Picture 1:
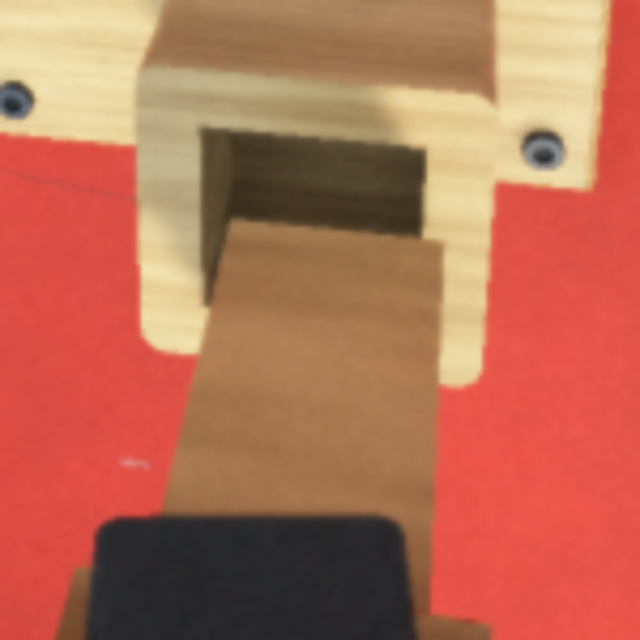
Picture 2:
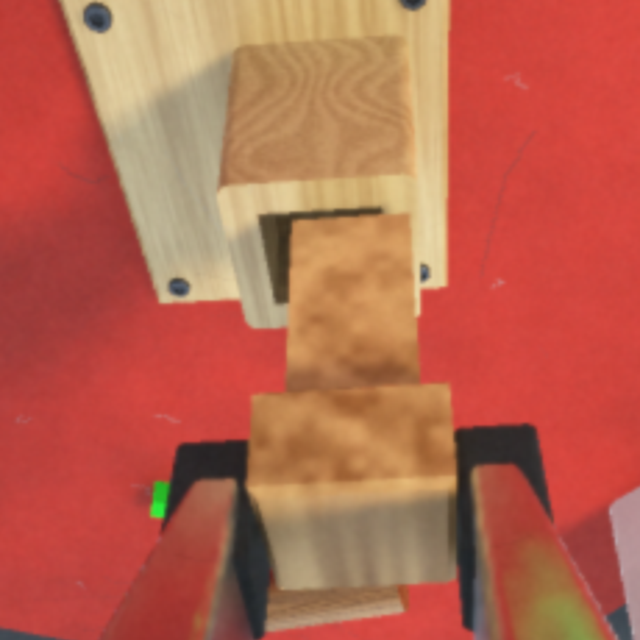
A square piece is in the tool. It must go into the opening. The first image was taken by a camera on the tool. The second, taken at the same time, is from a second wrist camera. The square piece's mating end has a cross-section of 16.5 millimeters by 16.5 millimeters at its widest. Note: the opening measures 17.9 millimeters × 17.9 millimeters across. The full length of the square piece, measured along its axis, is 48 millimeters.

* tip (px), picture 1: [335, 315]
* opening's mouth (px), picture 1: [310, 230]
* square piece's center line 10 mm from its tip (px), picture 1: [322, 415]
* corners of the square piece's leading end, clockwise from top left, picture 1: [230, 219], [445, 240], [437, 409], [233, 385]
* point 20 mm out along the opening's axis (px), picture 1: [279, 427]
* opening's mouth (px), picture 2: [325, 258]
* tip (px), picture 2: [355, 261]
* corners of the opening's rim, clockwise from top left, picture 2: [257, 214], [381, 206], [387, 298], [274, 304]
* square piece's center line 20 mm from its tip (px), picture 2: [357, 364]
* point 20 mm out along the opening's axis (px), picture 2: [324, 357]
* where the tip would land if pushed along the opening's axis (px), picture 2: [355, 243]
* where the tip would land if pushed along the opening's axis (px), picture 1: [339, 280]
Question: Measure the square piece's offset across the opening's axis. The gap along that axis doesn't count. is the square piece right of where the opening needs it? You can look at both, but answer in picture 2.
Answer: yes
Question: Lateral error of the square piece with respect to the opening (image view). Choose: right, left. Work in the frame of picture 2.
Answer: Right
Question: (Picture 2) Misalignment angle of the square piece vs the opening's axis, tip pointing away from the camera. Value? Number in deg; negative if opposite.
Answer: 0
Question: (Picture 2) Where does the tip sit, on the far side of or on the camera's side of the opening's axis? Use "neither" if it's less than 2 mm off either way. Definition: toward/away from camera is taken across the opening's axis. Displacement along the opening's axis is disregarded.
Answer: camera's side
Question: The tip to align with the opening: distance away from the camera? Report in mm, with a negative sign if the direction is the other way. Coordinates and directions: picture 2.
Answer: +3
